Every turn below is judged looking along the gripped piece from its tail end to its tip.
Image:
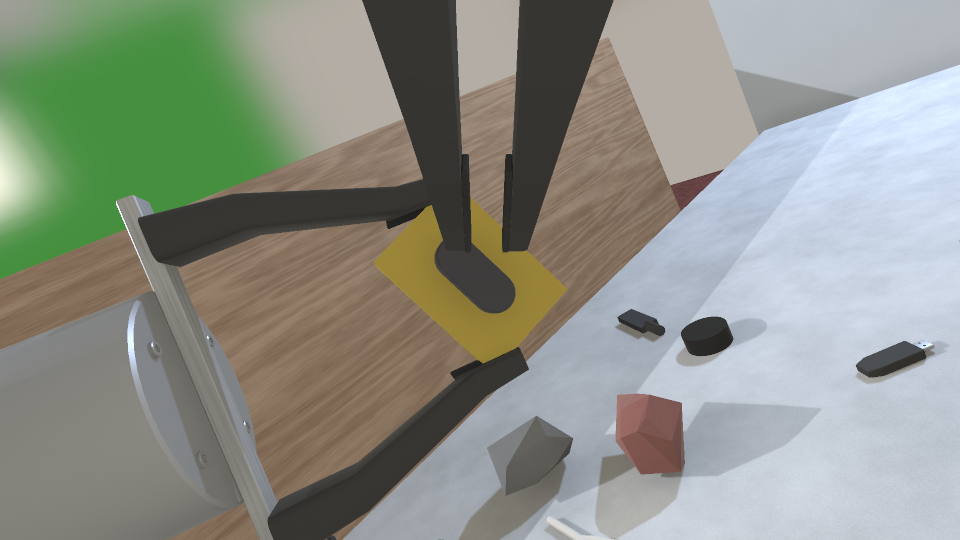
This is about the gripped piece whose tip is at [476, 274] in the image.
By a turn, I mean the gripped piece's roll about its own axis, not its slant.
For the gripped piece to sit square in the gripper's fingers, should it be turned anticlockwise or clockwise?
Anticlockwise
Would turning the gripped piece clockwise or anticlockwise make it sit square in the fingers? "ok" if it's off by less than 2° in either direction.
Anticlockwise
